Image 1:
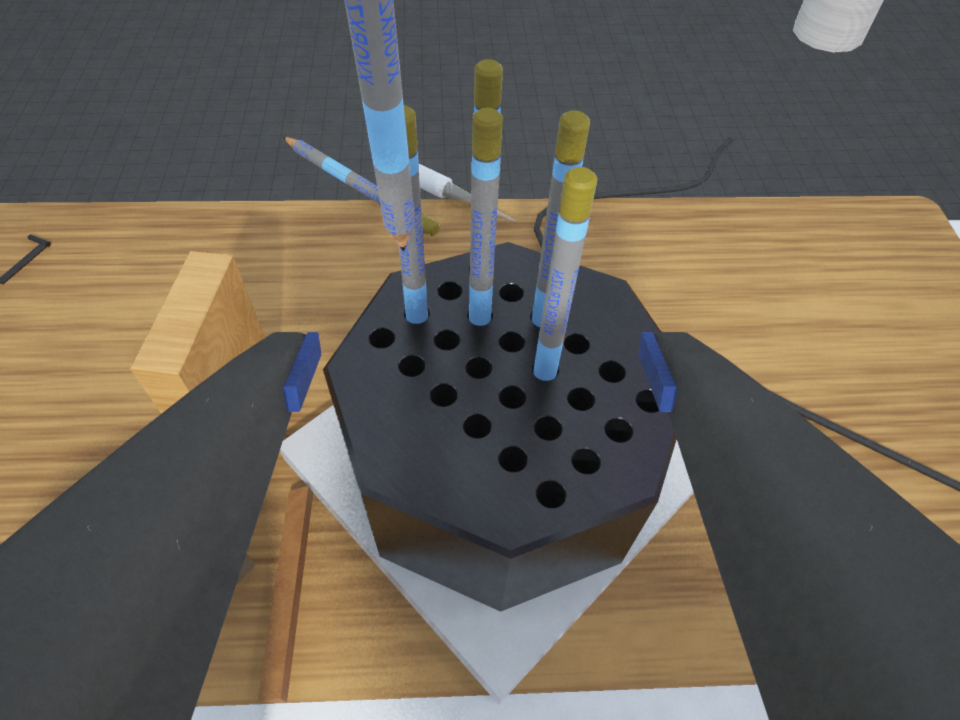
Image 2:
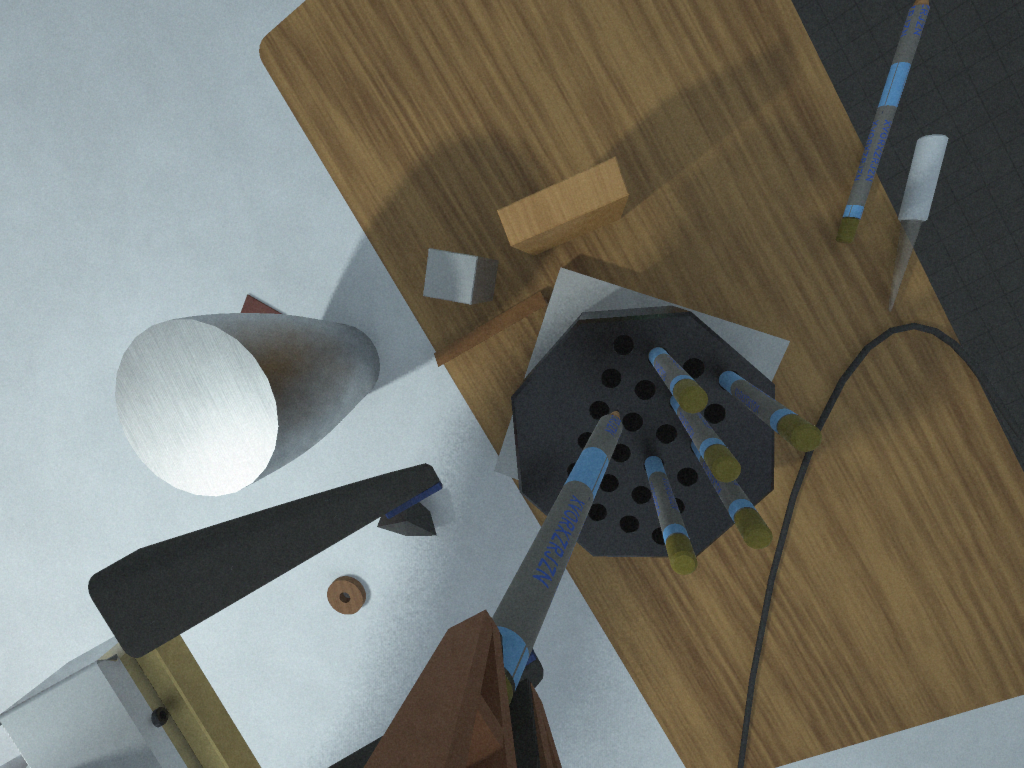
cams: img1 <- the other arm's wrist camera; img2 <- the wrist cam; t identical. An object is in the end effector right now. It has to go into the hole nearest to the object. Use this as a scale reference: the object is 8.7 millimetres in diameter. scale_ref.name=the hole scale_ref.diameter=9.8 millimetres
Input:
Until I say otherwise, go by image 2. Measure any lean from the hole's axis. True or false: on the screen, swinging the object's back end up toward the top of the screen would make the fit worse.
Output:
False

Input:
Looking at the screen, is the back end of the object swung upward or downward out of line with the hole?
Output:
downward

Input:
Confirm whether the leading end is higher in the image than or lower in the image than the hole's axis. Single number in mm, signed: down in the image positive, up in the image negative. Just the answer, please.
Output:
0.7

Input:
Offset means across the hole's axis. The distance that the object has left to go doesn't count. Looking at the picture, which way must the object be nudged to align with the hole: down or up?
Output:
Up

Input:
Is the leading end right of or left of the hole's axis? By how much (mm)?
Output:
right, 0.8 mm

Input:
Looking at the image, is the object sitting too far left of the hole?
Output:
No

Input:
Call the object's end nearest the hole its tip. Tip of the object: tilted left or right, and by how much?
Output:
Right by 12°
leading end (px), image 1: (403, 249)
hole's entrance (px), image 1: (411, 365)
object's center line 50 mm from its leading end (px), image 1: (387, 136)
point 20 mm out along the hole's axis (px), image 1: (408, 332)
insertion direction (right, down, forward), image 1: [-0.02, 0.58, 0.82]
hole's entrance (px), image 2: (611, 378)
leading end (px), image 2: (617, 410)
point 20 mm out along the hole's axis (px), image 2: (612, 386)
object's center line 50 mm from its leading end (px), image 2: (588, 472)
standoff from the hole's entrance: 60.3 mm
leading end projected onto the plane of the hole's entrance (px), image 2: (612, 379)
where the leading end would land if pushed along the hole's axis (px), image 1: (414, 364)
